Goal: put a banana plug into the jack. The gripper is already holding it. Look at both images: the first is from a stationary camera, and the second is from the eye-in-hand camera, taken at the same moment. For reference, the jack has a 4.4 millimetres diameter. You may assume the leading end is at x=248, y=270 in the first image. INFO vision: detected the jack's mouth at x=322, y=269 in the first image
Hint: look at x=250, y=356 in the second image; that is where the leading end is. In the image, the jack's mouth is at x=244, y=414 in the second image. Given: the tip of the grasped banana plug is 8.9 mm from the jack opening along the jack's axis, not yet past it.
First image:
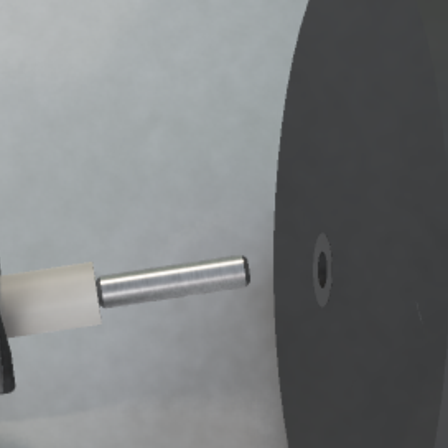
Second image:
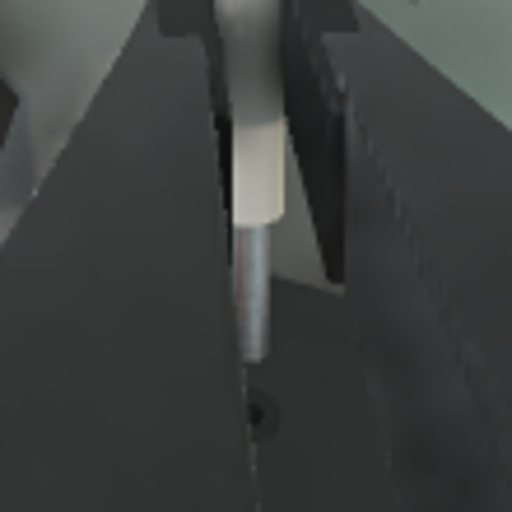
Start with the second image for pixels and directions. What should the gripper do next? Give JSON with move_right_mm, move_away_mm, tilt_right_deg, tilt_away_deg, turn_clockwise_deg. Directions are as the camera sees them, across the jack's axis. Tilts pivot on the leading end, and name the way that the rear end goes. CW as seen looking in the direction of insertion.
{"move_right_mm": 0.0, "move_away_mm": 0.1, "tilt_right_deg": 5, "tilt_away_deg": -12, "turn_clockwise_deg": 0}
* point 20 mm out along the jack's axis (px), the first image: x=155, y=271
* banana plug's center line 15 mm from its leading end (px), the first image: x=122, y=289
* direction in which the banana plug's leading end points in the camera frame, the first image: [0.98, -0.15, -0.13]
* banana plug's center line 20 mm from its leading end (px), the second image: x=249, y=193
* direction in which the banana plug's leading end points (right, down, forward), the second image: [0.01, 0.97, 0.25]
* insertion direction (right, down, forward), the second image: [-0.08, 0.89, 0.45]
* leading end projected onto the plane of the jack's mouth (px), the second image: x=244, y=414
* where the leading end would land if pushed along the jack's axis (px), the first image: x=323, y=269
